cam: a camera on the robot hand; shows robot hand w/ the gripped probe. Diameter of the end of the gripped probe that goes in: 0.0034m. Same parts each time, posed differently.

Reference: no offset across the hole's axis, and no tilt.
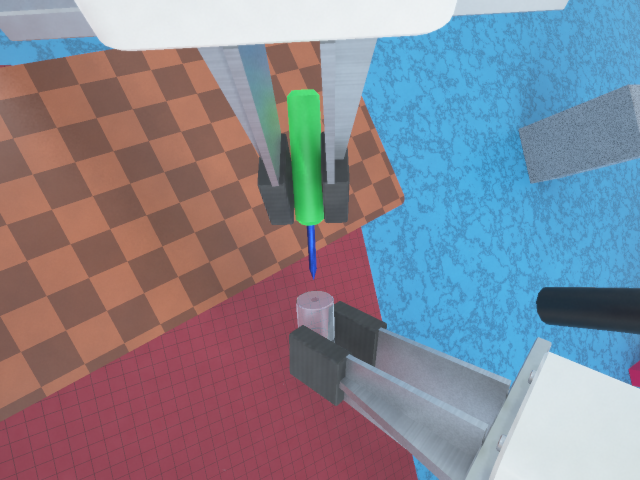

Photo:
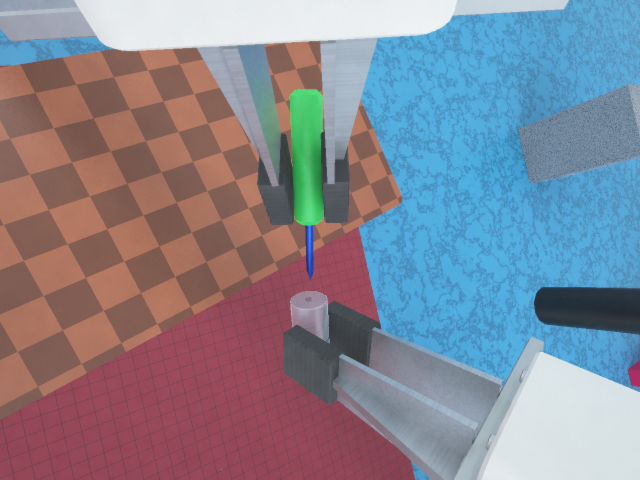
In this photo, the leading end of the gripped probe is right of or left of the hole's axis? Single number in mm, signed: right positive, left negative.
+1.3
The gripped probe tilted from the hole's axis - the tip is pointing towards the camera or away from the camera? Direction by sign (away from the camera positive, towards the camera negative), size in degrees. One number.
-0.9
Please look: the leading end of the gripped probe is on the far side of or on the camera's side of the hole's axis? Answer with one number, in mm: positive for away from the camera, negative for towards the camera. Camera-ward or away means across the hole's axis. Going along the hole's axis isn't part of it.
-1.3
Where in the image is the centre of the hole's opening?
(308, 299)
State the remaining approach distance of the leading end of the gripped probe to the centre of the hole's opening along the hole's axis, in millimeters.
10.5 mm

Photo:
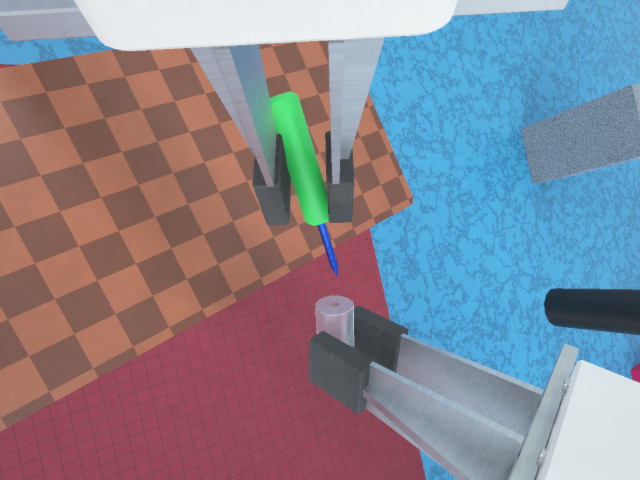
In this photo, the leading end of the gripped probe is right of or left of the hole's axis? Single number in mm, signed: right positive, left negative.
+1.8
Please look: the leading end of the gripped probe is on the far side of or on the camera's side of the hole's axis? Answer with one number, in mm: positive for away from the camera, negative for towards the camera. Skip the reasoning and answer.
+4.3
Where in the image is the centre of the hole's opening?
(334, 304)
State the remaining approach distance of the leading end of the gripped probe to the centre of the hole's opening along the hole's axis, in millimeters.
11.9 mm

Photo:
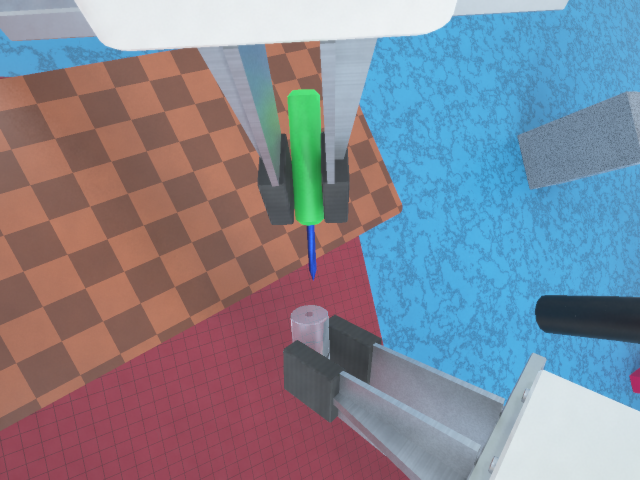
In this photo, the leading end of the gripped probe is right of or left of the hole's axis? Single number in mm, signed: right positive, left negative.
+2.7
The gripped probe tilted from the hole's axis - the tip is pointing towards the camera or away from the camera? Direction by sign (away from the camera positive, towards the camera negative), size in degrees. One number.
-1.0
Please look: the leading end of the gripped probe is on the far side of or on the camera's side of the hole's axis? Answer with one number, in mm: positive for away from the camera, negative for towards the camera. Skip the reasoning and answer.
+1.1
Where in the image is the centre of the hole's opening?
(309, 314)
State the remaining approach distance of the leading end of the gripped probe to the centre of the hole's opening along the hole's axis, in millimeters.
16.5 mm

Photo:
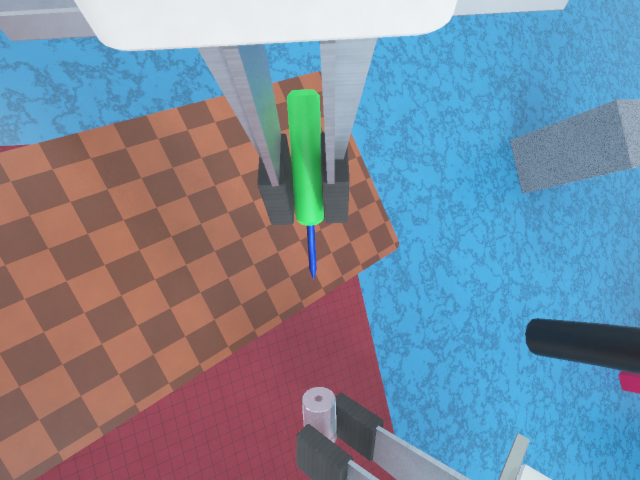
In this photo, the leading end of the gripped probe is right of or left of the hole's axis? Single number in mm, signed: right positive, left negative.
+0.9
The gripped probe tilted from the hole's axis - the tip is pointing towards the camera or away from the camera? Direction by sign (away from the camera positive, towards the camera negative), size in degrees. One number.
0.0
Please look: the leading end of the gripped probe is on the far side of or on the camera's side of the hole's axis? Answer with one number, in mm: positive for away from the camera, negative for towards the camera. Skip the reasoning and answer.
+1.6
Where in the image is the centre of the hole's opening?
(318, 398)
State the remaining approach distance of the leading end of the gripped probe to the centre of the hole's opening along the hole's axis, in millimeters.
66.7 mm

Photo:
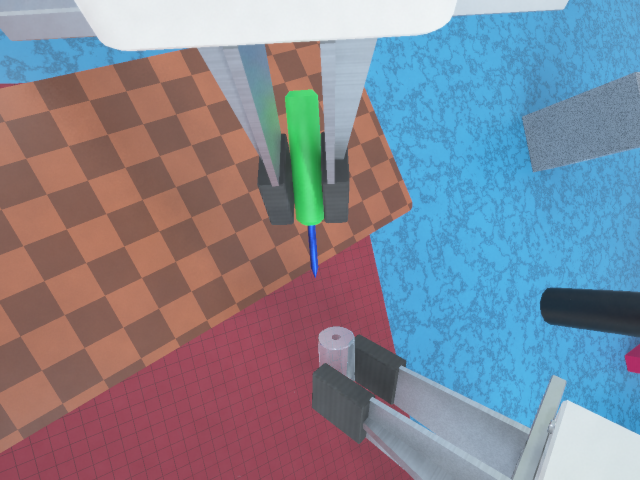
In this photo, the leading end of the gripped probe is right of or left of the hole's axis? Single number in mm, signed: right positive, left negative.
-8.3
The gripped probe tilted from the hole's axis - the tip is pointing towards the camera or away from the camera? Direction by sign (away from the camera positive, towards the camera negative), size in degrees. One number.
0.0
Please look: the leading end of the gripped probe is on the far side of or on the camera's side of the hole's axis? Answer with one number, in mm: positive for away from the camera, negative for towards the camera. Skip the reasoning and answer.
+5.3
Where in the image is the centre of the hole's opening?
(336, 337)
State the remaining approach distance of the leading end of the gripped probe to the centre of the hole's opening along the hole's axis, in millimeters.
29.4 mm
